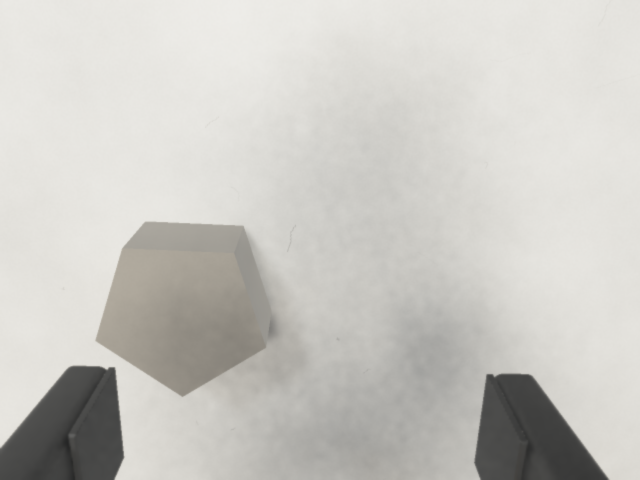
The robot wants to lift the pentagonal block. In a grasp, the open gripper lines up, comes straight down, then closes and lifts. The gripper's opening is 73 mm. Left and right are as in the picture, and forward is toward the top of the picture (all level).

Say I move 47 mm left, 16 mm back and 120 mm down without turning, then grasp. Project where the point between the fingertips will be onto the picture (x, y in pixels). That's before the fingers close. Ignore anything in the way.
[190, 266]

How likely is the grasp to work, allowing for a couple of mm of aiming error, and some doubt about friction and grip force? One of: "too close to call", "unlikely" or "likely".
likely
